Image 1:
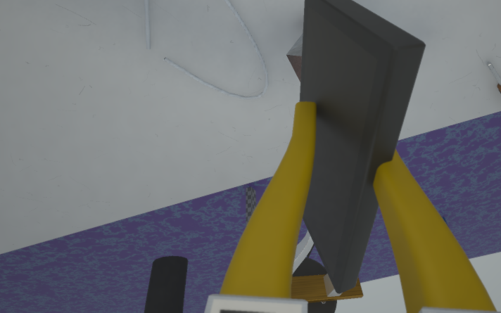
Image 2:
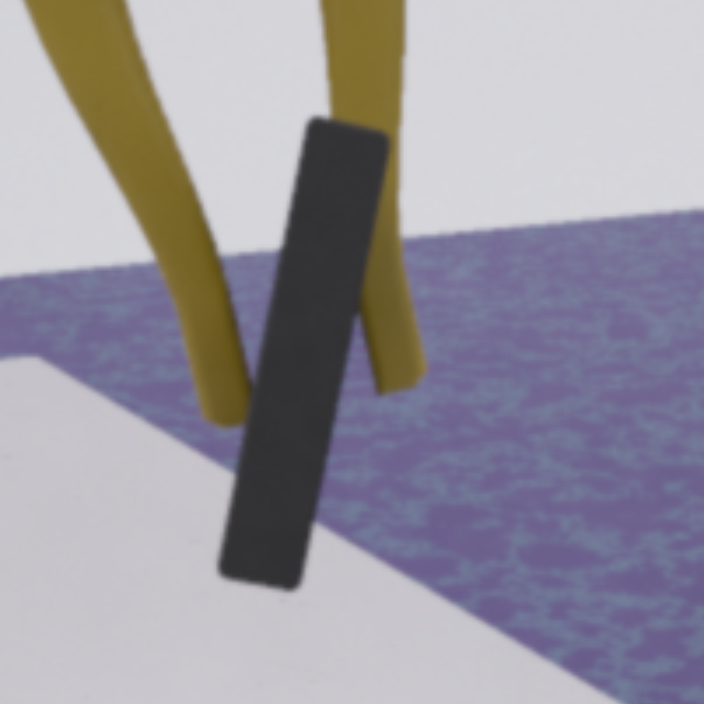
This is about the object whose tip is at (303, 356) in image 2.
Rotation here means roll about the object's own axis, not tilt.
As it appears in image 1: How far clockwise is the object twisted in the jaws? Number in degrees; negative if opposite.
-24
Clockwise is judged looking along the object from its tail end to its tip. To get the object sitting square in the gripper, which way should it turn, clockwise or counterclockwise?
Clockwise
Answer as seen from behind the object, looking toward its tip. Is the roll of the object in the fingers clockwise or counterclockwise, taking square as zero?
Counterclockwise
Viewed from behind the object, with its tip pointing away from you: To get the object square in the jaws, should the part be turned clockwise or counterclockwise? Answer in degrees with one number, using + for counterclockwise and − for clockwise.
-24
